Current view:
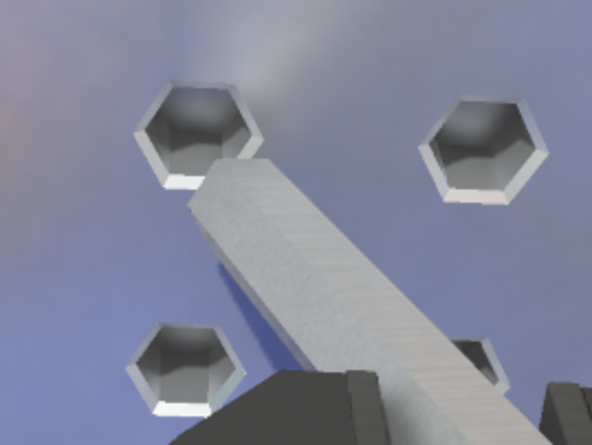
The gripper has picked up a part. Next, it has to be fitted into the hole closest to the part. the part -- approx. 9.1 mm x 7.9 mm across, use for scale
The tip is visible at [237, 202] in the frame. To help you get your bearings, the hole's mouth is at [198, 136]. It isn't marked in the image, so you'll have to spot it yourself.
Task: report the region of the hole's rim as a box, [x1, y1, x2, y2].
[147, 90, 249, 181]
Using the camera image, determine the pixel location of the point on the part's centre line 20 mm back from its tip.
[305, 279]
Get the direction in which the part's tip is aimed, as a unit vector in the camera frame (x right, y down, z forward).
[-0.23, -0.42, 0.88]
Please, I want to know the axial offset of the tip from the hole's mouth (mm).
7
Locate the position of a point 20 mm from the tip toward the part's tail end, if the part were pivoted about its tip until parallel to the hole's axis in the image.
[240, 311]
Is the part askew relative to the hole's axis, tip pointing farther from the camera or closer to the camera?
farther
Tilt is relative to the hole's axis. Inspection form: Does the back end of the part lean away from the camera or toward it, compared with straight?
The back end leans 6.8° toward the camera.
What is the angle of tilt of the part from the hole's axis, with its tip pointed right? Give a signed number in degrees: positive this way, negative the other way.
-14.2
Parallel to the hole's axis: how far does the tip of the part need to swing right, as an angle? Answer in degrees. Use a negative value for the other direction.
14.2
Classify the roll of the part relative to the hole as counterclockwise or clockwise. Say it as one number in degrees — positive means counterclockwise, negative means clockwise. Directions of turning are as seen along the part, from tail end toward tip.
-0.7
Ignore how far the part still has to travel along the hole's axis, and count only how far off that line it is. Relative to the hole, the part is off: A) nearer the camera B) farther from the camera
B
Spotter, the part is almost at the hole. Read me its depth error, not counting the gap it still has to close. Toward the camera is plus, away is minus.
-3 mm
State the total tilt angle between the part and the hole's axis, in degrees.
15.7
